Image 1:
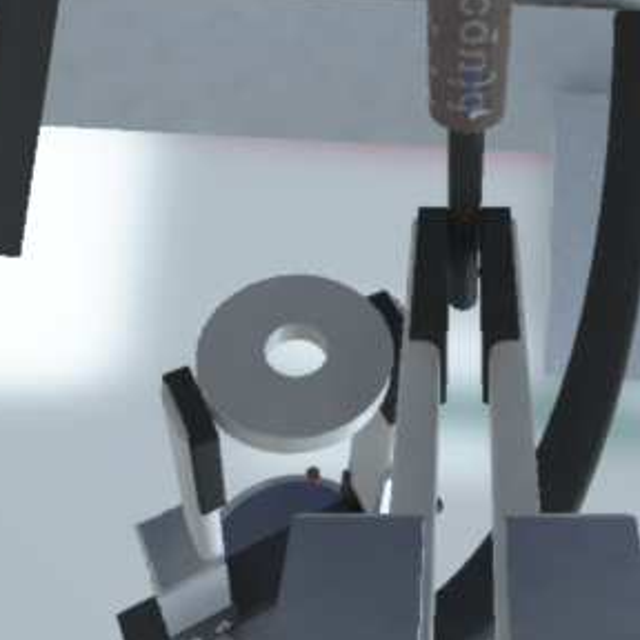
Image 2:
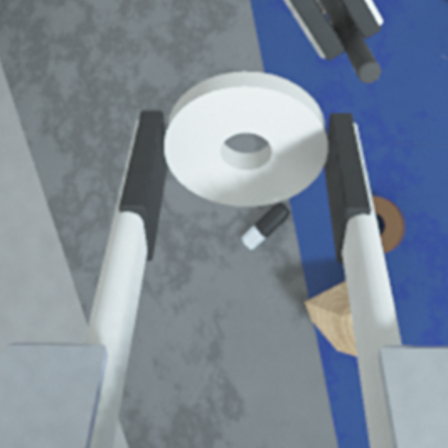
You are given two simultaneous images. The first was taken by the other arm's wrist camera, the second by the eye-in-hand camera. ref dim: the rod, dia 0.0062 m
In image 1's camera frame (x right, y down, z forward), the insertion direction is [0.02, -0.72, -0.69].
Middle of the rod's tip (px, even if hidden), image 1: (462, 300)
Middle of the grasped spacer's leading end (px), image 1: (296, 349)
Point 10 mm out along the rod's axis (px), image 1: (461, 329)
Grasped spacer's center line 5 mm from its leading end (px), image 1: (296, 362)
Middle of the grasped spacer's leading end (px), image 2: (246, 135)
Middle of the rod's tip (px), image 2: (370, 73)
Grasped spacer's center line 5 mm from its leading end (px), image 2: (246, 148)
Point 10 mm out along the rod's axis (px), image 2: (381, 94)
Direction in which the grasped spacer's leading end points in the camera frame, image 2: [0.00, -0.62, 0.79]
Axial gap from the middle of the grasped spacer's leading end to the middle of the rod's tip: 7.1 mm
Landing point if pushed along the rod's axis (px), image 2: (243, 119)
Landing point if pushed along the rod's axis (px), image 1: (292, 328)
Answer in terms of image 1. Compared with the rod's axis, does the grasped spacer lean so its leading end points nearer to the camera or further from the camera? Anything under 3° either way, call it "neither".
neither
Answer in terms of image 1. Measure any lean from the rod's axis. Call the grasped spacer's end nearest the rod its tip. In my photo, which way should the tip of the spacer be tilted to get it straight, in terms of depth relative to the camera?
Away from the camera
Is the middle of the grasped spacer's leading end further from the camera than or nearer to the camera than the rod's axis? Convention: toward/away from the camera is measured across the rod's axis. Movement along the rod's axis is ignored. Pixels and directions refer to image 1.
Nearer
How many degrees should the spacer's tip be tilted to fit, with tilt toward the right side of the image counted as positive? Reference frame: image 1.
-8.2°
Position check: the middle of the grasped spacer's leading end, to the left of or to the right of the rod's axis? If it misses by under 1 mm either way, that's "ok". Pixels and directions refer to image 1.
Left
